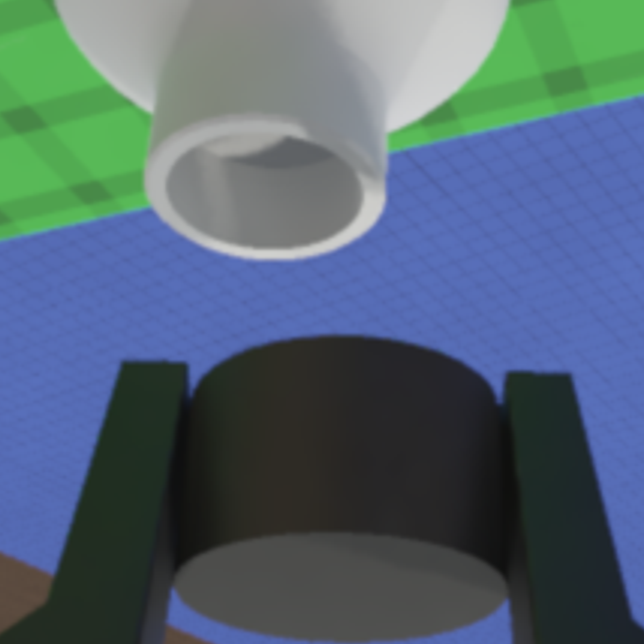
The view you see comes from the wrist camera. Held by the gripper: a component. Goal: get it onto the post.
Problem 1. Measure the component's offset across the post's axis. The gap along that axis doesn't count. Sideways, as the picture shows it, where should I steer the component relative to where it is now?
Further left

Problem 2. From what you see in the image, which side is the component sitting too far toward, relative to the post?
The right

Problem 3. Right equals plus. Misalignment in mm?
12.0 mm

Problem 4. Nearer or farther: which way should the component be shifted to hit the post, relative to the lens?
Farther

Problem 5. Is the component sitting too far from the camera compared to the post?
No
